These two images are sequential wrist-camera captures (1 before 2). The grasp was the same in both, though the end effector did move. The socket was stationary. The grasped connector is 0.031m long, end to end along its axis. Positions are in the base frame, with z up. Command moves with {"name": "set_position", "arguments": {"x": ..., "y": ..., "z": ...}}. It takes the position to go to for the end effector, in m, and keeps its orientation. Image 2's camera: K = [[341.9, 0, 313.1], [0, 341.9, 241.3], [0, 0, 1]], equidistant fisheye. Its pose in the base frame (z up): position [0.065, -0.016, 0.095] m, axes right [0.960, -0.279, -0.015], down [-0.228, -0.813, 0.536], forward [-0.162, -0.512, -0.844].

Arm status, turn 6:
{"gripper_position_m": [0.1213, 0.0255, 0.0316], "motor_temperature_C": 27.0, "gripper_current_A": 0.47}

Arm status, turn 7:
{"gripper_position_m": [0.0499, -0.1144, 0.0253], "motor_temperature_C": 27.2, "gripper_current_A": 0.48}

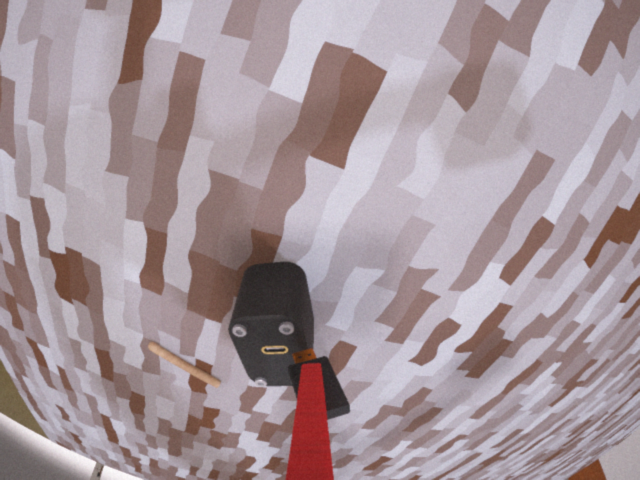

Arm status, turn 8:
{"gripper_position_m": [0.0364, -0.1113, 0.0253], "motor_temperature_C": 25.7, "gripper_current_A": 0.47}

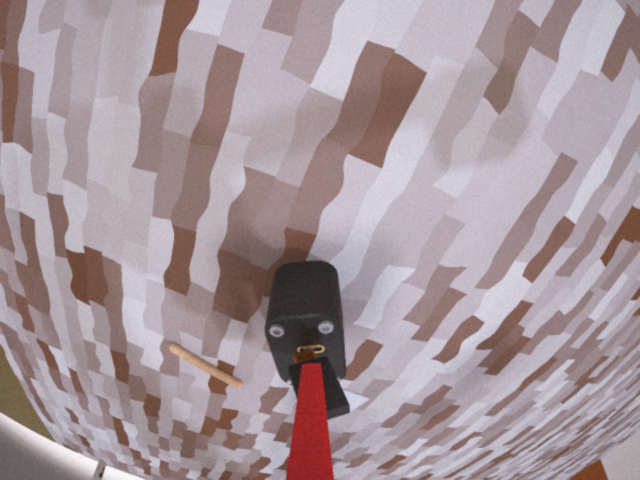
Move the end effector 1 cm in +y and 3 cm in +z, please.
{"name": "set_position", "arguments": {"x": 0.0364, "y": -0.1013, "z": 0.0553}}

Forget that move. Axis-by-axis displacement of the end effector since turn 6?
[-0.0849, -0.1368, -0.0063]

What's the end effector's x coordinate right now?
0.0364 m

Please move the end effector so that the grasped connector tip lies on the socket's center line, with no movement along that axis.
{"name": "set_position", "arguments": {"x": 0.0394, "y": -0.1119, "z": 0.0253}}
